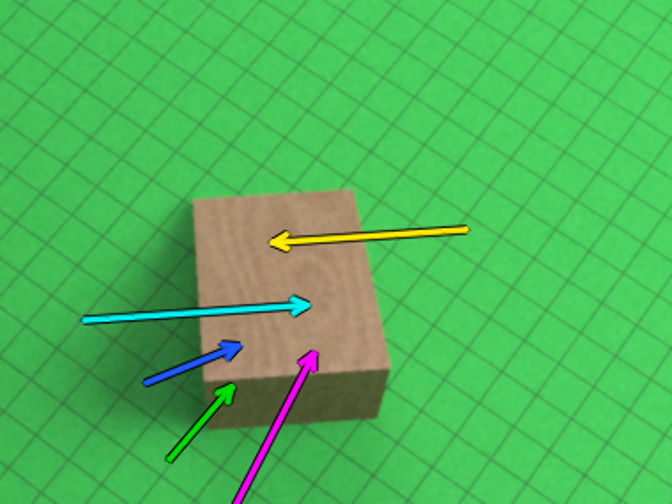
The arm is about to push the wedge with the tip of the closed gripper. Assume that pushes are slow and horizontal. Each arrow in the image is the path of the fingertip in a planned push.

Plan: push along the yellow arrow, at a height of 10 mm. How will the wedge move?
It slides, and turns counterclockwise by about 35° (seen from above).
